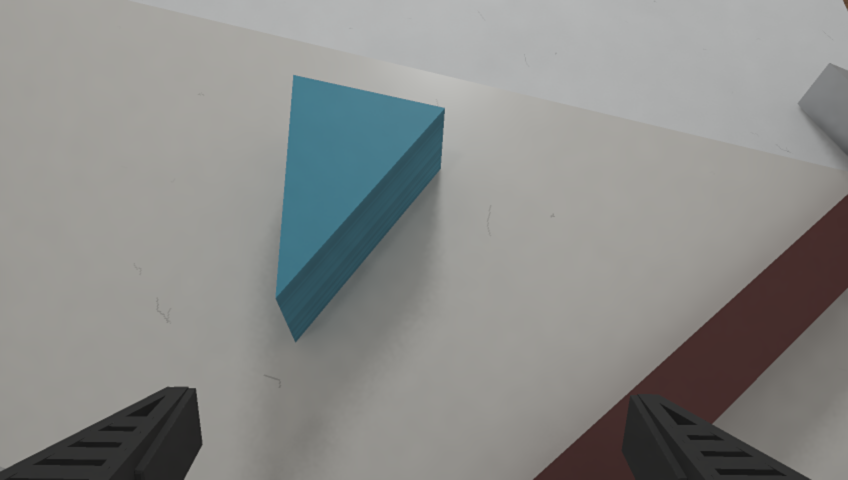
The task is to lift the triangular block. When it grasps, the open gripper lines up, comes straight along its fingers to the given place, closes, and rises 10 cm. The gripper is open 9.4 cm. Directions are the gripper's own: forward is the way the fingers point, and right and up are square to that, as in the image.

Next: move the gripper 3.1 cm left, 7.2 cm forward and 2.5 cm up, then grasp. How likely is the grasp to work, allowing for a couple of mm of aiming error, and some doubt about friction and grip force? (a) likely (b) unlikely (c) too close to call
c

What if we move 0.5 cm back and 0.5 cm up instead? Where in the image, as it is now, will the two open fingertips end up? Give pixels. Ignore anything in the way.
[189, 408] and [636, 415]

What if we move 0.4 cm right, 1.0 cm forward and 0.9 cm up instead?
[228, 356] and [633, 363]

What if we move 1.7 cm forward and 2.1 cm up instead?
[216, 294] and [613, 302]

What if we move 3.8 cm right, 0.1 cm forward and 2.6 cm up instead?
[371, 309] and [818, 317]

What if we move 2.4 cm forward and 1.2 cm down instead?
[235, 401] and [589, 406]

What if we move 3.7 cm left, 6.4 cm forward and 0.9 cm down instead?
[156, 319] and [444, 324]
